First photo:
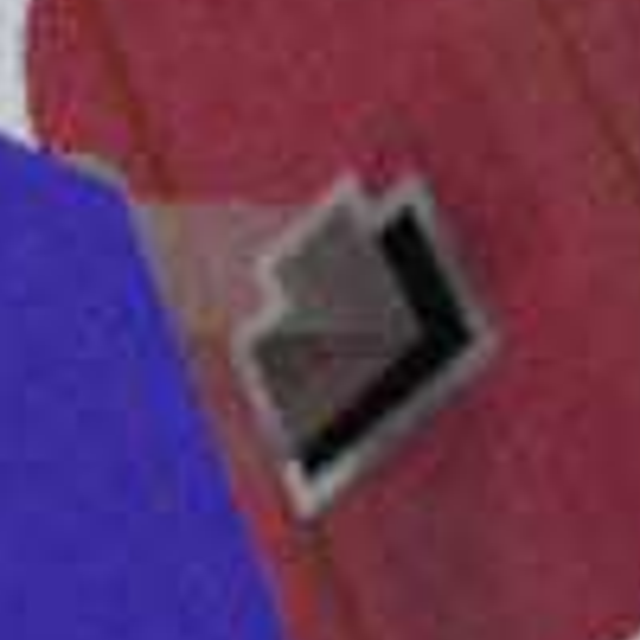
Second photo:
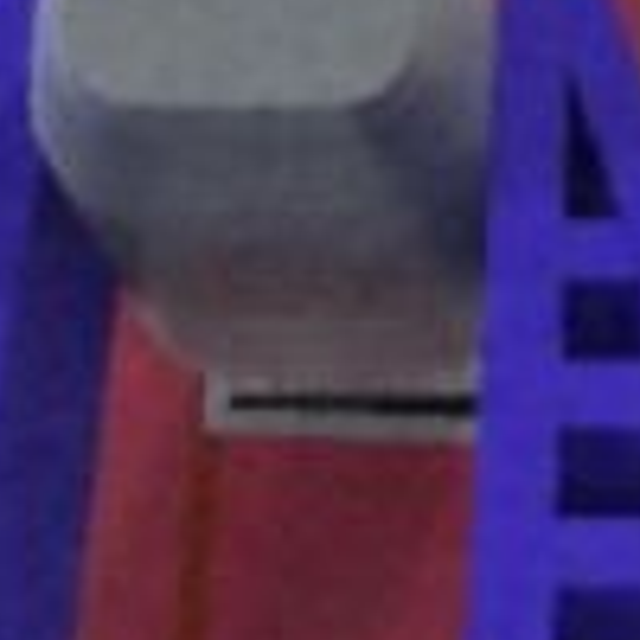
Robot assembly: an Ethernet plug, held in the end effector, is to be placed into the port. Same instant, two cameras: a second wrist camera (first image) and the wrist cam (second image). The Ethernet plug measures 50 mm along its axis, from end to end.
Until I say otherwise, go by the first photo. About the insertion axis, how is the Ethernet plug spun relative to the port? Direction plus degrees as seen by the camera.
CCW 2°
